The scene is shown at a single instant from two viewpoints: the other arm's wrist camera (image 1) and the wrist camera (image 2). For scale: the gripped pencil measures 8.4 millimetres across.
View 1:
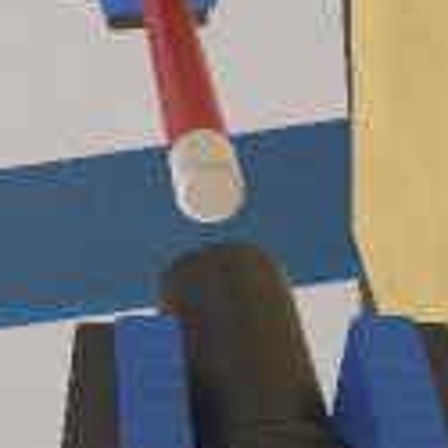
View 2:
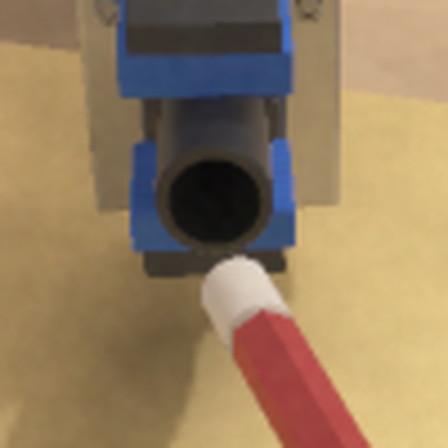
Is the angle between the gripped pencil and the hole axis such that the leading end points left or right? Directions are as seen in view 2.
left

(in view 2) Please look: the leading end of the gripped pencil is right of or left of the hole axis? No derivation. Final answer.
right

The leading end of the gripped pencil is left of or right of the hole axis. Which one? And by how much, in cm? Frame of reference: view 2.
right, 0.18 cm

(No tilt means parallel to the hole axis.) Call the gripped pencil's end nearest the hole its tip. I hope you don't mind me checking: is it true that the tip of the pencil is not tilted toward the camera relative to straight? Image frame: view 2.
No

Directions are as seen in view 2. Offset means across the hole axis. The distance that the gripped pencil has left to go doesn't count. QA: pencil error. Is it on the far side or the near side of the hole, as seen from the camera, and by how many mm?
Far side, 2.1 mm
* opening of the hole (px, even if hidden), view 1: (219, 288)
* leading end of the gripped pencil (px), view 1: (211, 195)
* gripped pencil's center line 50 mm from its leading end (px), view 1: (178, 57)
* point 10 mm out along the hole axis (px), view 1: (204, 226)
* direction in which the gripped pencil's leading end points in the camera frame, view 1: [-0.02, 0.37, -0.93]
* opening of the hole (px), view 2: (214, 202)
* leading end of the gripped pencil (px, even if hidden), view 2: (231, 284)
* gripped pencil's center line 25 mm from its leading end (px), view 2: (302, 406)
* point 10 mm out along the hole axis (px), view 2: (215, 239)
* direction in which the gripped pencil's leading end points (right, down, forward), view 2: [-0.36, -0.67, 0.65]
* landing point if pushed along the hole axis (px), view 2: (229, 217)
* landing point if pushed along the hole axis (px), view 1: (237, 298)
